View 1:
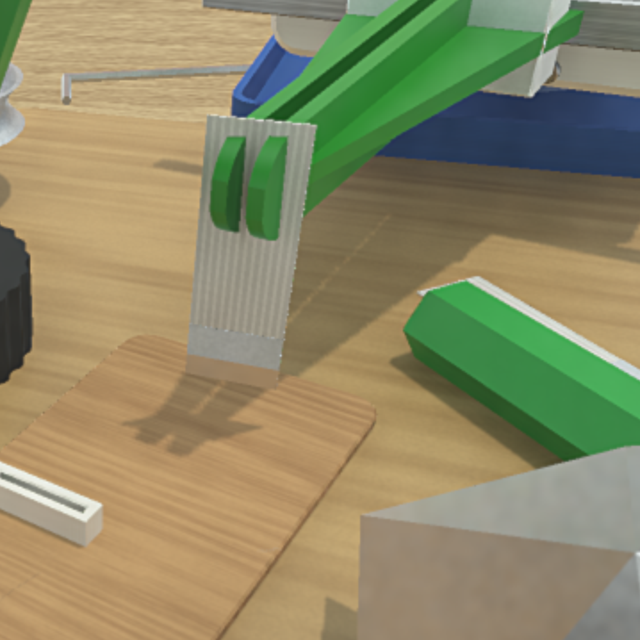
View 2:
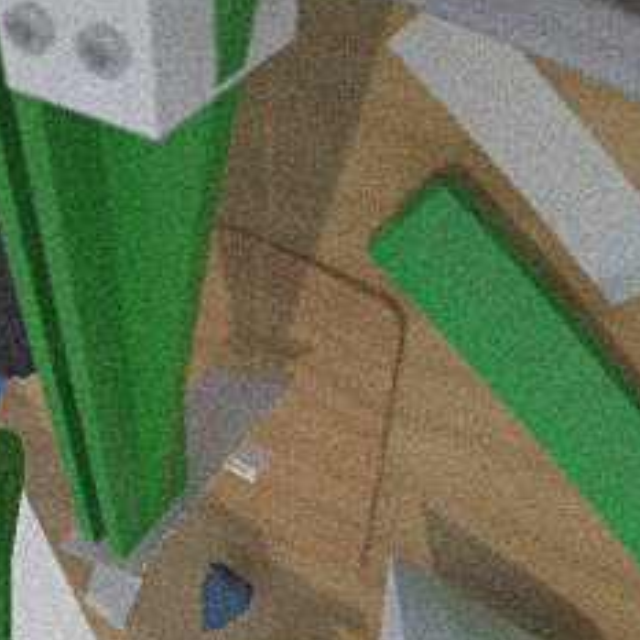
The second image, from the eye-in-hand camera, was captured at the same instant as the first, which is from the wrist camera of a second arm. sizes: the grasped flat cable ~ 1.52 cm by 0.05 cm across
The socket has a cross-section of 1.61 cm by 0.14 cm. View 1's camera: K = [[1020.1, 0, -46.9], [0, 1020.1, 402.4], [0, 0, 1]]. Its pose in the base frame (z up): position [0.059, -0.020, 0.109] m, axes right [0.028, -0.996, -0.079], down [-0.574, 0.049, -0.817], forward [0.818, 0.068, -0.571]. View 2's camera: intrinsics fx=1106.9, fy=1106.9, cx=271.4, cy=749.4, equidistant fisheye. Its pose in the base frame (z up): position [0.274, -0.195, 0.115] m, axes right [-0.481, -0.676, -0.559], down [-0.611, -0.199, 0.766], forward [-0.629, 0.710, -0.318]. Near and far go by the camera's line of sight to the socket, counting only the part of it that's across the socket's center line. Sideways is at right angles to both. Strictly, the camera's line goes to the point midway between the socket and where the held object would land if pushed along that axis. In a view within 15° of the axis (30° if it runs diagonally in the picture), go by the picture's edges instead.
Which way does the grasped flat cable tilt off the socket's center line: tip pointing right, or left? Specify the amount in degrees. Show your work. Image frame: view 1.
Tip at [230, 380]
30 mm back along its center line: [248, 220]
If it were straight, that would be at [244, 217]
The difference has a component of 3.6 px right
At about 6.81 px/mm, that's 3.6 / 6.81 = 0.5 mm
Its back end leans asin(0.5 / 30) = 1° that way, so its tip points left
Final answer: 1° left
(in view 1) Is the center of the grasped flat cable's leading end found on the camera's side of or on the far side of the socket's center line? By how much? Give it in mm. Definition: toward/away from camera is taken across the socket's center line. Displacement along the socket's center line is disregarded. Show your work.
View 1: tip at [230, 380], socket at [40, 490]
View 2: tip at [259, 362], socket at [213, 454]
Let g be the gap along the axis, d the offset away from view 1's camera, and s the offset to the right in view 1
s ≈ 29.6 mm
In view 1 it looks 17.4 mm out along the axis: 0.77 g + 0.64 d - 0.08 s = 17.4
In view 2 it looks -16.8 mm out along the axis: 0.88 g - 0.28 d - 0.39 s = -16.8
Solving: g = 2.8 mm, d = 27.5 mm
Final answer: 27.5 mm to the far side
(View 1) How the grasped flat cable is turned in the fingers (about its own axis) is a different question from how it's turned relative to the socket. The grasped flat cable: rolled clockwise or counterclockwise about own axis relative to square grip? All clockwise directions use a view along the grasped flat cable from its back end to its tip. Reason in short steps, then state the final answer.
Across its tip, its midline runs from [186, 372] to [274, 389]
Square in the fingers, that would run from [190, 366] to [271, 394]
So it's rolled about 14° counterclockwise
Final answer: Counterclockwise
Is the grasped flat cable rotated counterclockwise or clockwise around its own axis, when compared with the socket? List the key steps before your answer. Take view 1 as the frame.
Across its tip, its midline runs from [186, 372] to [274, 389]
Matched to the socket, that would run from [190, 366] to [271, 394]
So it's rolled about 14° counterclockwise
Final answer: Counterclockwise
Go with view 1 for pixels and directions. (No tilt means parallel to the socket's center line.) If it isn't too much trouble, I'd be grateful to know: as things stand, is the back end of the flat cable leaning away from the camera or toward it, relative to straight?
Toward
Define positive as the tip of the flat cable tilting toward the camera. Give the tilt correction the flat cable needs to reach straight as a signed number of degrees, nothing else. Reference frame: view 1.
2
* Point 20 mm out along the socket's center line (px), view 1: [35, 383]
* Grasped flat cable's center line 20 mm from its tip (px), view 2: [192, 442]
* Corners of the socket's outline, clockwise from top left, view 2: [181, 434], [246, 470], [246, 474], [181, 439]
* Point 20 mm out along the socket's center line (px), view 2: [153, 522]
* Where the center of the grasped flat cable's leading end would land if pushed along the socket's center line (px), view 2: [269, 352]
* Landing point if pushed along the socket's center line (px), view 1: [228, 394]
